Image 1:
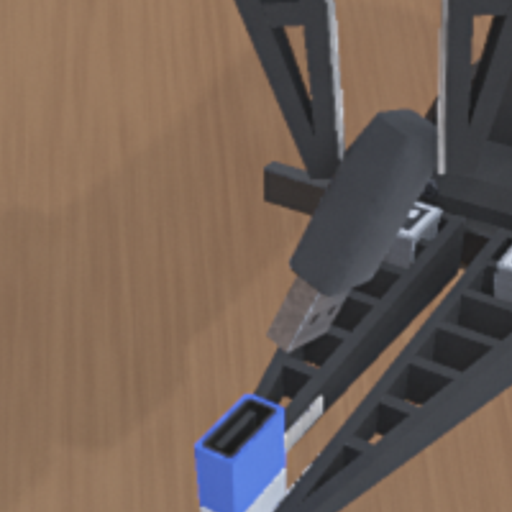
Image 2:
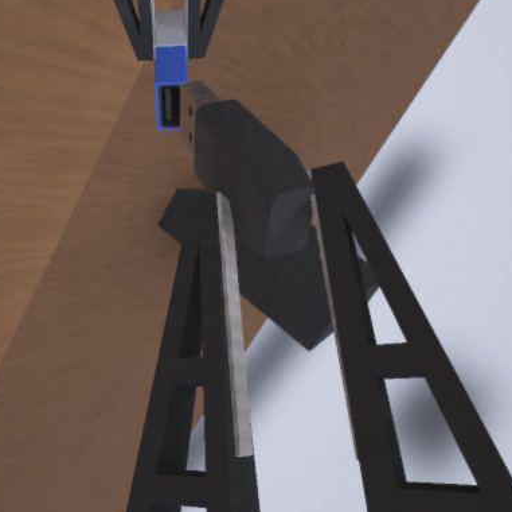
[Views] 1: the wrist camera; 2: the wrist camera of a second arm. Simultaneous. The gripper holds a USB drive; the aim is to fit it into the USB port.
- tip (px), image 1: [296, 334]
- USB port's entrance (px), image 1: [240, 427]
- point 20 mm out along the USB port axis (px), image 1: [234, 324]
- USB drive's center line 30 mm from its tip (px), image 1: [387, 168]
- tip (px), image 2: [190, 109]
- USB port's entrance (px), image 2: [172, 107]
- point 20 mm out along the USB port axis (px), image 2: [174, 173]
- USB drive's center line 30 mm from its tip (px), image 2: [264, 194]
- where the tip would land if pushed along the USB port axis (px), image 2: [188, 69]
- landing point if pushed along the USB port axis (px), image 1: [296, 396]
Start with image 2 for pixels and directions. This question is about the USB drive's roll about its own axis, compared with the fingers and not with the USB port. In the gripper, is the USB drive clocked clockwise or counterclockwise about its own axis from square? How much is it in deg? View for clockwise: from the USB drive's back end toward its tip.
clockwise, 30°
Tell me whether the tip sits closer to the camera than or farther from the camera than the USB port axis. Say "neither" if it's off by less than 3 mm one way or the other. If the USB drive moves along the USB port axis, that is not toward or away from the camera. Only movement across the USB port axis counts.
closer
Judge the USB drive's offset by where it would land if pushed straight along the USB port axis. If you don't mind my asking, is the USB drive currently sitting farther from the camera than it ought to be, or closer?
closer
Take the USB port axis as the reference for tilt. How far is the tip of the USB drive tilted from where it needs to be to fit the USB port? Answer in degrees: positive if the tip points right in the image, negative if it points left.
-19°
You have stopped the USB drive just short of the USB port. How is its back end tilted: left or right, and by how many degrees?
Right, 19°
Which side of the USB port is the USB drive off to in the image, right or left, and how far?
Right, 4 mm
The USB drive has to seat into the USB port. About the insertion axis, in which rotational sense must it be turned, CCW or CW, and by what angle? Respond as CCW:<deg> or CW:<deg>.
CCW:4
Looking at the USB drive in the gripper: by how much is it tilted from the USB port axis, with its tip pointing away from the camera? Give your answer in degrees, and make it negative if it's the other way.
16
